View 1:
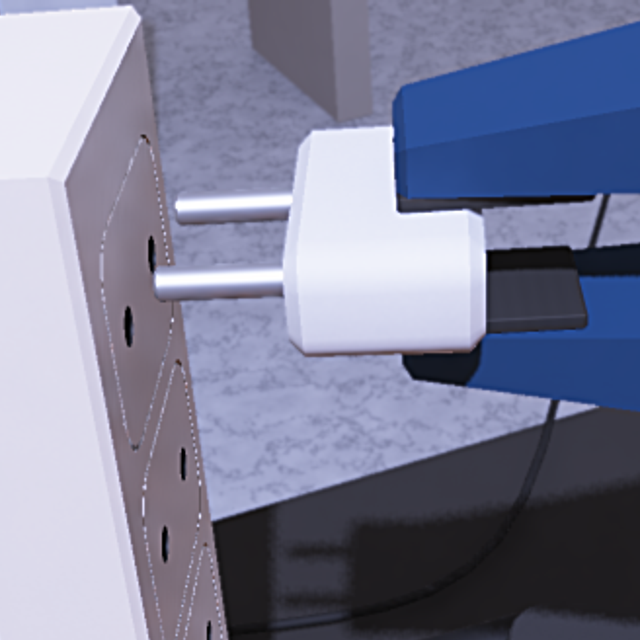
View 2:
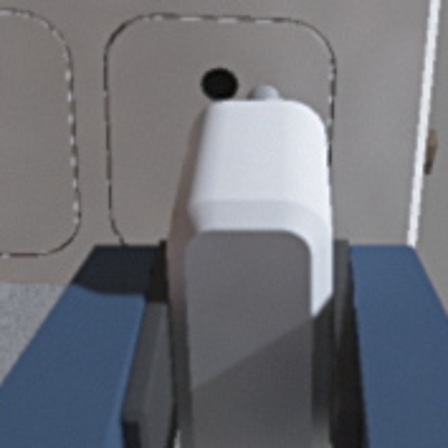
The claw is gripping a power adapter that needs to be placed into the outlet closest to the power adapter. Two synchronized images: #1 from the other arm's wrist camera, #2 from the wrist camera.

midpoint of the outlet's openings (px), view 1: x=140, y=289
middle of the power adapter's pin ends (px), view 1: x=166, y=245
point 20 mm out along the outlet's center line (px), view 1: x=292, y=283
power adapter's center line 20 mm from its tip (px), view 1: x=322, y=238
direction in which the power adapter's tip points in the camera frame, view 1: [-0.99, 0.02, 0.17]
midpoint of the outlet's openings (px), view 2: x=219, y=146
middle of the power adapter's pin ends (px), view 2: x=264, y=161
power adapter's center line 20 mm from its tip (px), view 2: x=258, y=252
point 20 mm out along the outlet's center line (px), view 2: x=205, y=230
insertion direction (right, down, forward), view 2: [0.00, -0.35, 0.94]
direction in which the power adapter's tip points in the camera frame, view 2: [0.00, -0.36, 0.93]
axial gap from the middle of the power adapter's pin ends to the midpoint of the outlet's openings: 0.004 m
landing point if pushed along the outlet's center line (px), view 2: x=265, y=145
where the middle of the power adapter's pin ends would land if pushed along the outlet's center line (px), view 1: x=133, y=247
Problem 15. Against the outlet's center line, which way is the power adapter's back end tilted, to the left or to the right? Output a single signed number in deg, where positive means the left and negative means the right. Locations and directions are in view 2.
0
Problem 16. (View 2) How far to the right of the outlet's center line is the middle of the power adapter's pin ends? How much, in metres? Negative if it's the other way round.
0.006
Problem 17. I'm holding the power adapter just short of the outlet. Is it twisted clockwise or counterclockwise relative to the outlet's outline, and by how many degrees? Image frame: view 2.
Counterclockwise, 2 degrees.
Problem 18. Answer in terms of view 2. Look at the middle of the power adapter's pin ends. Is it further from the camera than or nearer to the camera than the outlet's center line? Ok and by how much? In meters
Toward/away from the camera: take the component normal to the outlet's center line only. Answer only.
nearer, 0.001 m
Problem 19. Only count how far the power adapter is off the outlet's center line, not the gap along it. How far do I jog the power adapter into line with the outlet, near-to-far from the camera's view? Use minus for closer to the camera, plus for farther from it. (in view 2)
+1 mm
